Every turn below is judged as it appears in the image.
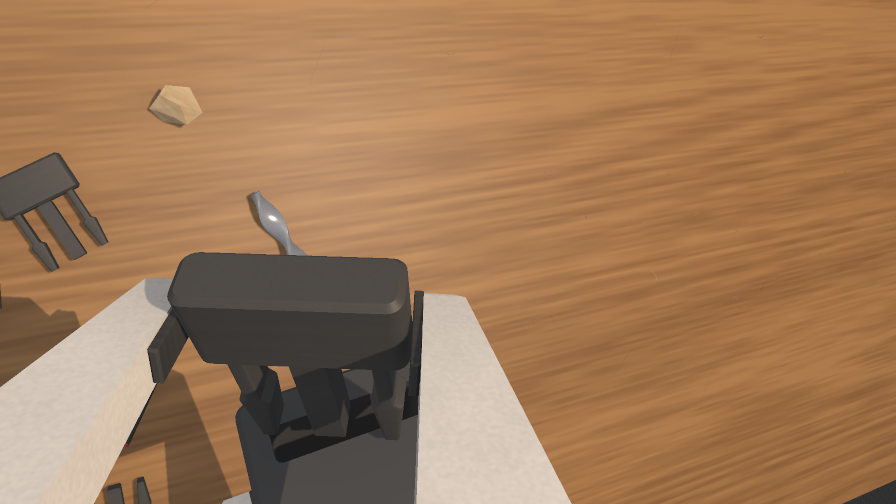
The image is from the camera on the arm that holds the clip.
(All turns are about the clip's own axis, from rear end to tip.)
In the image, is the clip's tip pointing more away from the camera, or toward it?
away
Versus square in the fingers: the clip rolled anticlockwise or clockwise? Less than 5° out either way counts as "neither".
neither
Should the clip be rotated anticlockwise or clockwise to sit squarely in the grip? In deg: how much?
anticlockwise, 2°
